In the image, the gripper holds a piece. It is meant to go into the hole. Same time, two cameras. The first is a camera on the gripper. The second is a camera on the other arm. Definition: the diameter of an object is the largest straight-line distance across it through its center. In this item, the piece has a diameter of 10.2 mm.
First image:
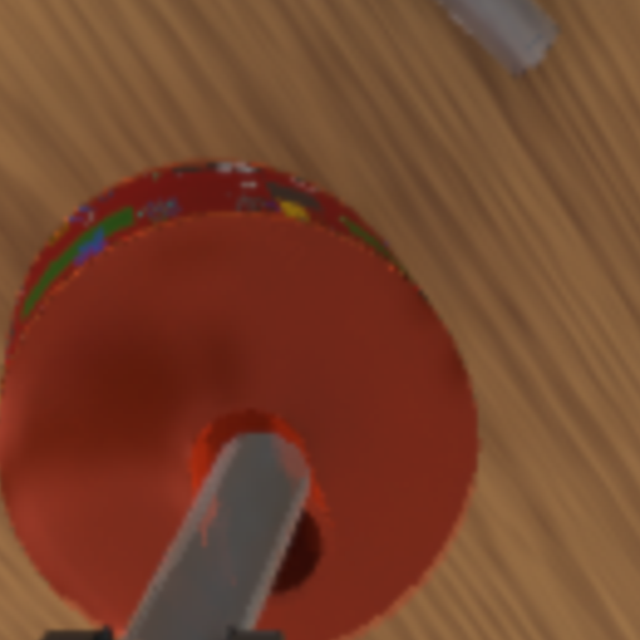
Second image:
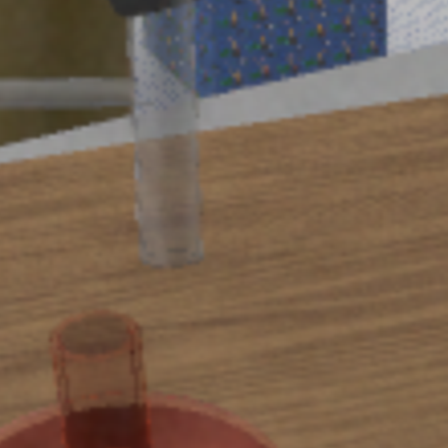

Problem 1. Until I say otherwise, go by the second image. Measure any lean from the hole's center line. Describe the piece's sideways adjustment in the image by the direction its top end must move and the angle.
Left, 3°

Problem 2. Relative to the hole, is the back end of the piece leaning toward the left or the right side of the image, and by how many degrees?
Toward the right side, 3 degrees

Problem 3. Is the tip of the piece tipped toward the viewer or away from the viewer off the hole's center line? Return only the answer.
toward

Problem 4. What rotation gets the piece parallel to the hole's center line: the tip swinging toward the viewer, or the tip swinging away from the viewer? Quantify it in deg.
away, 17°

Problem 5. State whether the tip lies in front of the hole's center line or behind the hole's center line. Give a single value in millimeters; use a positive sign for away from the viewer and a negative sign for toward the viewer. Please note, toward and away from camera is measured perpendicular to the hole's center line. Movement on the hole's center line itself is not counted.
-5

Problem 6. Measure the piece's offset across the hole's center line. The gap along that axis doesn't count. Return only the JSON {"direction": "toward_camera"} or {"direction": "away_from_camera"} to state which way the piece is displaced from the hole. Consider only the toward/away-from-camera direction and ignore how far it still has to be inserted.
{"direction": "toward_camera"}

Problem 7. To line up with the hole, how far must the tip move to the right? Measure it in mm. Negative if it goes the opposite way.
-14

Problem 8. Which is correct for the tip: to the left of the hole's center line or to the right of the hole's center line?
right
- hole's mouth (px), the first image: (270, 546)
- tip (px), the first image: (263, 476)
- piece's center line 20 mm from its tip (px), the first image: (224, 559)
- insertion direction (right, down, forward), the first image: [-0.26, -0.38, 0.89]
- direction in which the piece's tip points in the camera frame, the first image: [0.02, -0.46, 0.89]
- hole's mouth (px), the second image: (95, 334)
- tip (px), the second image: (171, 258)
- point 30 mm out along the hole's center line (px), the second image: (76, 176)
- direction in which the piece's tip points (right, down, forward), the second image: [0.05, 0.97, 0.23]
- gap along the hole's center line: 16 mm
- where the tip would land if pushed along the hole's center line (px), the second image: (178, 342)
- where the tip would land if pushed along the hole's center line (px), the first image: (250, 431)

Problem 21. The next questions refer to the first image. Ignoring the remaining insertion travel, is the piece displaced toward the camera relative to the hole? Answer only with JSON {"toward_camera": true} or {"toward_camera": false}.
{"toward_camera": true}

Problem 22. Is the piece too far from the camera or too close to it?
Too close to the camera, by 15 mm.
